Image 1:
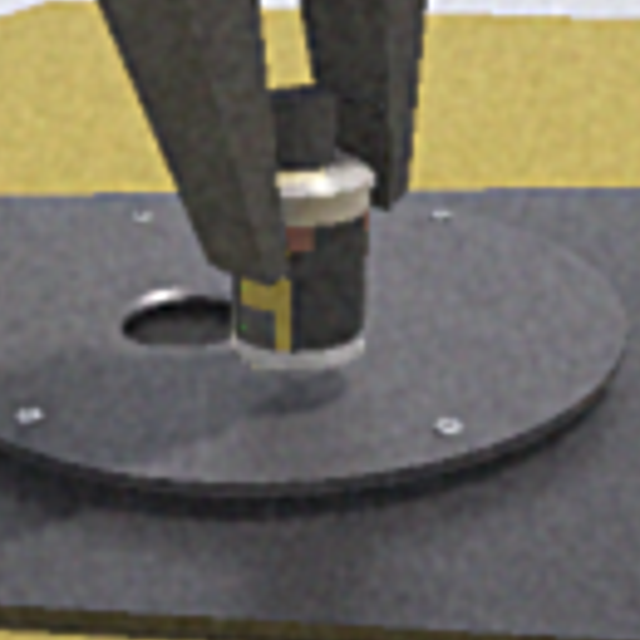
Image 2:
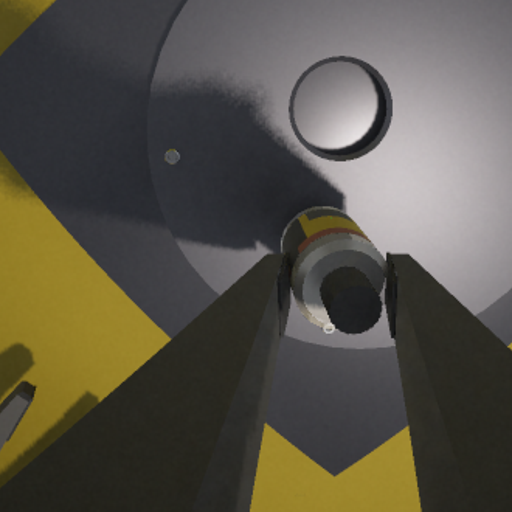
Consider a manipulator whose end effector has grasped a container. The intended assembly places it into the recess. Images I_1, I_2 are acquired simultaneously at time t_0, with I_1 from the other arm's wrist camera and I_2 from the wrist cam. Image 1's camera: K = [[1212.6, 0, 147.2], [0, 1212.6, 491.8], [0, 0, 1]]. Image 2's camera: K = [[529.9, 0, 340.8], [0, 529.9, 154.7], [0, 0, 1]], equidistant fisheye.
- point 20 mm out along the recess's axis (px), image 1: [181, 227]
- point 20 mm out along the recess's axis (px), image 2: [355, 114]
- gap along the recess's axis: 6.5 mm
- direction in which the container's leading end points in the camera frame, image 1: [0.05, 0.86, 0.51]
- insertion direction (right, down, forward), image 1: [0.07, 0.85, 0.52]
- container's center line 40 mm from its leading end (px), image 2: [348, 296]
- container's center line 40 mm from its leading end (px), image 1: [299, 139]
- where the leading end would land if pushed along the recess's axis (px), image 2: [317, 236]
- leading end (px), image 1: [297, 352]
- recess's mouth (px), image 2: [341, 109]
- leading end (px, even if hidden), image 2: [320, 243]
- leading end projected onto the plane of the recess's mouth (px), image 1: [297, 383]

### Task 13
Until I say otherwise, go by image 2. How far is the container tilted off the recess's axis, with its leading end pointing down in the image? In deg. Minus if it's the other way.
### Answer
0

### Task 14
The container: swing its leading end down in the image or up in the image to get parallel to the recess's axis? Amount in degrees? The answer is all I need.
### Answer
0°

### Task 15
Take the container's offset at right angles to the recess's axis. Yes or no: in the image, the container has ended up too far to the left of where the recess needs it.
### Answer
Yes

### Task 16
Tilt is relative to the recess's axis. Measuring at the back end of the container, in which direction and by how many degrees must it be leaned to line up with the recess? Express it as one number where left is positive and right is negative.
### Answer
+2°

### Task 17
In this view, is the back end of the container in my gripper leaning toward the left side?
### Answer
No
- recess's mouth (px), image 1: [187, 316]

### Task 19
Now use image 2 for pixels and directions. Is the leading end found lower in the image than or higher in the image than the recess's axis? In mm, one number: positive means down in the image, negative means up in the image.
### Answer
40.3

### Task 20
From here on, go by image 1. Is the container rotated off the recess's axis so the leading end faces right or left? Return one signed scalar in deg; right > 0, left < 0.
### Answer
-1
